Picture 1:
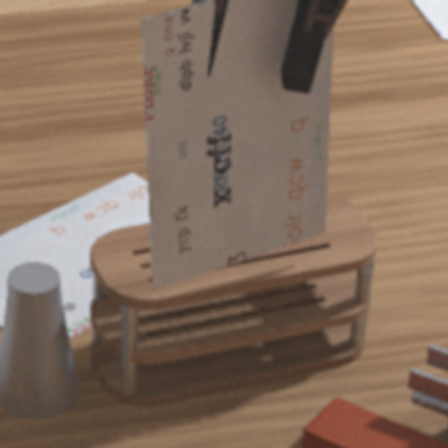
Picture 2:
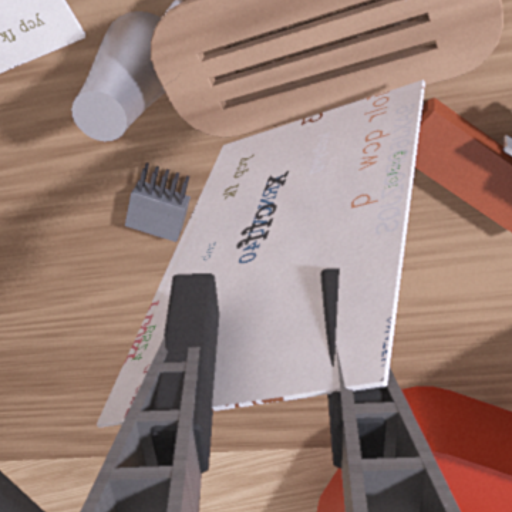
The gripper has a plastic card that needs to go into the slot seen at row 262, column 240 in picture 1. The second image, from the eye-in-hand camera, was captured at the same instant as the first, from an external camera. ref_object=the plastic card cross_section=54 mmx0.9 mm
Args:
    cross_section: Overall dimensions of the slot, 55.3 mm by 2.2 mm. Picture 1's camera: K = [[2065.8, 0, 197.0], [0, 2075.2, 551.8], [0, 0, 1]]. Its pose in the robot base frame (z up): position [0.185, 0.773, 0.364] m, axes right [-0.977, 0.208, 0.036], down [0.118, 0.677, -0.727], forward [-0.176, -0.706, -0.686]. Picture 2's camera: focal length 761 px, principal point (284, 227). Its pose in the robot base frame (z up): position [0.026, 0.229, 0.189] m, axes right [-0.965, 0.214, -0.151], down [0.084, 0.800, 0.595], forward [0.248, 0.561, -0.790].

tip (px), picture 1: (239, 261)
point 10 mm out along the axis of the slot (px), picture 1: (242, 232)
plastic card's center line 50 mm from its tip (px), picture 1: (240, 112)
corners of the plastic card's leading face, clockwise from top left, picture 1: (156, 287), (319, 233), (321, 235), (157, 289)
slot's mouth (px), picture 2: (323, 77)
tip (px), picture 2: (317, 115)
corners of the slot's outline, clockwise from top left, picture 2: (220, 102), (434, 40), (436, 49), (223, 109)
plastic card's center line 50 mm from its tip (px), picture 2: (274, 255)
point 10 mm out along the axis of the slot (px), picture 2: (318, 95)
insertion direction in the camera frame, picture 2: [0.15, -0.59, 0.79]
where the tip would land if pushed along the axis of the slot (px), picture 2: (320, 104)
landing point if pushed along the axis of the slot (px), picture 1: (238, 277)

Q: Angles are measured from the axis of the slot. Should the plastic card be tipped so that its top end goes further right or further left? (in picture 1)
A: right

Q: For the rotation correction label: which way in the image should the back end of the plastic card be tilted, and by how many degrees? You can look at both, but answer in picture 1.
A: Right, 3°

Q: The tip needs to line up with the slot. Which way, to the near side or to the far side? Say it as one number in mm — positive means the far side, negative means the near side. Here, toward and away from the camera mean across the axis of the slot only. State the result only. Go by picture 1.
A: 7.5

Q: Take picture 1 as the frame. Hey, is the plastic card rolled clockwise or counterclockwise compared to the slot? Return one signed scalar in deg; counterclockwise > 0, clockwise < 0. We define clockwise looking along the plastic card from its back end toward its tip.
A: 5

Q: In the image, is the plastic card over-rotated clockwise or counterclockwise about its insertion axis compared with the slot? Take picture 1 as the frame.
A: counterclockwise

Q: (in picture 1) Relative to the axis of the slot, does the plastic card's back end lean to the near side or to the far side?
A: near side

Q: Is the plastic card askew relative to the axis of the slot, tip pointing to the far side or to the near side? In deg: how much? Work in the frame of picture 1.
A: far side, 4°

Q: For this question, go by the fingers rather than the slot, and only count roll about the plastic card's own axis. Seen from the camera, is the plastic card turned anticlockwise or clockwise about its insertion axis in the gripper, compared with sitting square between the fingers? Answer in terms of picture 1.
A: Anticlockwise

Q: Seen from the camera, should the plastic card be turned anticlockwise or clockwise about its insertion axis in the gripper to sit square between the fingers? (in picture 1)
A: Clockwise
